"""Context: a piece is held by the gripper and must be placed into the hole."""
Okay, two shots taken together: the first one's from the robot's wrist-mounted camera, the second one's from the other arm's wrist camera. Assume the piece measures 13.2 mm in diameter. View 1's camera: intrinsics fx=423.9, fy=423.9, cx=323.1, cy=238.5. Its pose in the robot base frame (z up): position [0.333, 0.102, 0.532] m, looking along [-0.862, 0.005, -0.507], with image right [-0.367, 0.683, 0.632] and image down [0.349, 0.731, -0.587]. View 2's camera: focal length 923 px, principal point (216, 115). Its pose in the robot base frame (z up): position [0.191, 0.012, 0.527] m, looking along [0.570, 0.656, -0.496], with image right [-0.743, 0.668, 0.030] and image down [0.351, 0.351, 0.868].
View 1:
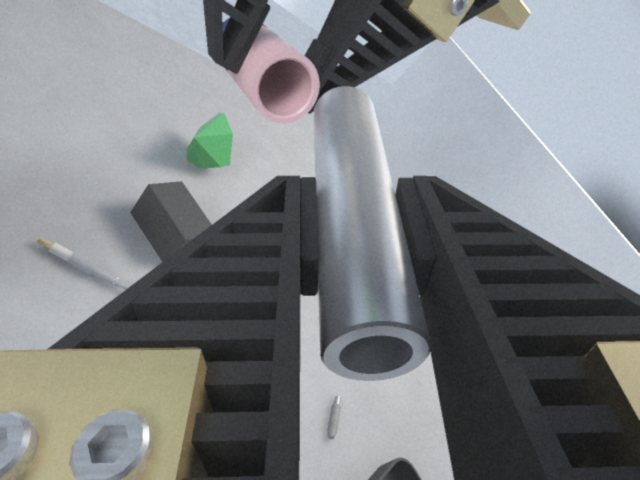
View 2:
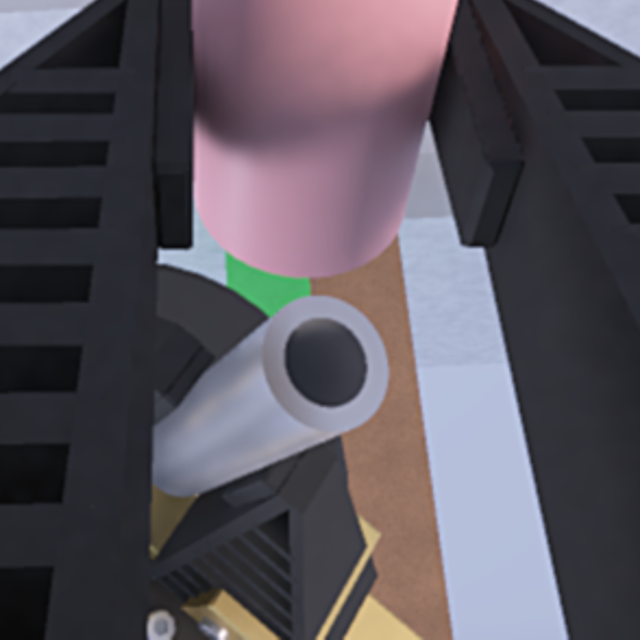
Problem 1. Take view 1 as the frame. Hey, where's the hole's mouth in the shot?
(286, 89)
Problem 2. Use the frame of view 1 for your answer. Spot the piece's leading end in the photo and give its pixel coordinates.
(343, 116)
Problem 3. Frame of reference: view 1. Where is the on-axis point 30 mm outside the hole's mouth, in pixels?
(338, 141)
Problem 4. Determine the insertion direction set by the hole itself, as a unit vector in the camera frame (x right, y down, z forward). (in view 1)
[-0.41, -0.59, 0.70]
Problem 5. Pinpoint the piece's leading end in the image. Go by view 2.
(326, 361)
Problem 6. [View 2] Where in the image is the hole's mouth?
(299, 190)
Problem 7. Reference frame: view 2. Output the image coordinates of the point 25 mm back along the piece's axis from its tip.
(248, 409)
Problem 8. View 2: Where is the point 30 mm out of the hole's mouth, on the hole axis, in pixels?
(278, 372)
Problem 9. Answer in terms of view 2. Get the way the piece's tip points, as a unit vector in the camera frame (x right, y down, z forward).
[0.28, -0.46, -0.85]
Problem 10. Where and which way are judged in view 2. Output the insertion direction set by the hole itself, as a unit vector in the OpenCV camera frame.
[0.01, -0.71, -0.71]
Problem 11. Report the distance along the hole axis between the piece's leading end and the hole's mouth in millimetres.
21.3 mm
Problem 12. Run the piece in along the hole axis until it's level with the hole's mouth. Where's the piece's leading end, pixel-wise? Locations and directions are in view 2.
(350, 225)
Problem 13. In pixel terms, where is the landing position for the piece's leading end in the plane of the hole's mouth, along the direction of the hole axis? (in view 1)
(306, 83)
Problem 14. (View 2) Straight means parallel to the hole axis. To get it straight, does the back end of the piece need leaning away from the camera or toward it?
Toward the camera
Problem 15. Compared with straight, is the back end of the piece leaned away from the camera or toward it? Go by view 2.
Away from the camera
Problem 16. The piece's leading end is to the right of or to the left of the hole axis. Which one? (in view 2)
right
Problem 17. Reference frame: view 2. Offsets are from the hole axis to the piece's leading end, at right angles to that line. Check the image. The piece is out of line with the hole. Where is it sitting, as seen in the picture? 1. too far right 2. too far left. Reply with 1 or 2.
1
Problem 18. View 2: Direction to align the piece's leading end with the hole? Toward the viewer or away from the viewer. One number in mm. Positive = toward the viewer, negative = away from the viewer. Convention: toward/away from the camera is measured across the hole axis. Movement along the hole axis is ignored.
-2.9
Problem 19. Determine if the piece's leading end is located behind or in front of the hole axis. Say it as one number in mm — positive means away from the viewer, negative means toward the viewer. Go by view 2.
-2.9
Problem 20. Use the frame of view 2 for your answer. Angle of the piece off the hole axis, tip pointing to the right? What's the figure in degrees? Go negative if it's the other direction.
18.3
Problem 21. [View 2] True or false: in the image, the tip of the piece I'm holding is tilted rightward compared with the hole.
True
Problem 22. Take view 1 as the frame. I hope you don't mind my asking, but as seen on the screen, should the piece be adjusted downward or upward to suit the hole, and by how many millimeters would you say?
Downward, 0.8 mm
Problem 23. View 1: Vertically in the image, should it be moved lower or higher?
Lower
